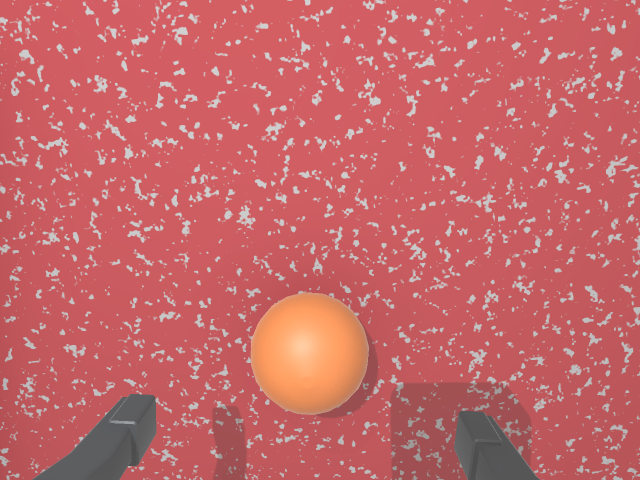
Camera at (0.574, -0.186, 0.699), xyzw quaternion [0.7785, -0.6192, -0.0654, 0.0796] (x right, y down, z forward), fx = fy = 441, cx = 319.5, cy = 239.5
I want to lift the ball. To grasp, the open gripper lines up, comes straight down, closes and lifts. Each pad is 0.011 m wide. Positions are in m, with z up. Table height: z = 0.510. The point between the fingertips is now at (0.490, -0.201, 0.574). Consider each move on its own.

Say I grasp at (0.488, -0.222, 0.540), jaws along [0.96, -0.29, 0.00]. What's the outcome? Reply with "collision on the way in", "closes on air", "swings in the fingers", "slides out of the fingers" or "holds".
slides out of the fingers

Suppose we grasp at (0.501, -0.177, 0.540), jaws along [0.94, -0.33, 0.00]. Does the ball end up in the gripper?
No

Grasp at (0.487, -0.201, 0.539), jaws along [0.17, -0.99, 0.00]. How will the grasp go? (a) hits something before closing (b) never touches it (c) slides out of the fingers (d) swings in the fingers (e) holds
e

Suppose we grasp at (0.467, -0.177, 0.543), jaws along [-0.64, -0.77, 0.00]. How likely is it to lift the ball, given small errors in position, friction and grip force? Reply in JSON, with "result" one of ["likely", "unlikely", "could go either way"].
{"result": "unlikely"}

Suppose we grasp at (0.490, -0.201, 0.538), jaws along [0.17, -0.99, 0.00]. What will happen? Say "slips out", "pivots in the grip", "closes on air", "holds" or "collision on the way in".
holds

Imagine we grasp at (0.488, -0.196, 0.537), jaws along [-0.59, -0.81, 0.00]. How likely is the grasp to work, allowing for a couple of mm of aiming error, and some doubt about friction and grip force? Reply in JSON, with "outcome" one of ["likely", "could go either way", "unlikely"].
{"outcome": "likely"}

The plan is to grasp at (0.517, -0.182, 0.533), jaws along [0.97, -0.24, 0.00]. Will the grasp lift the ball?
No

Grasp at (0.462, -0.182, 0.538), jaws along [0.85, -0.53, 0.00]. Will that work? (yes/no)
no

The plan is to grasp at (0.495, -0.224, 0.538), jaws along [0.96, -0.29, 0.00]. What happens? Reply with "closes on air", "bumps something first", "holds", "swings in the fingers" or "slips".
slips
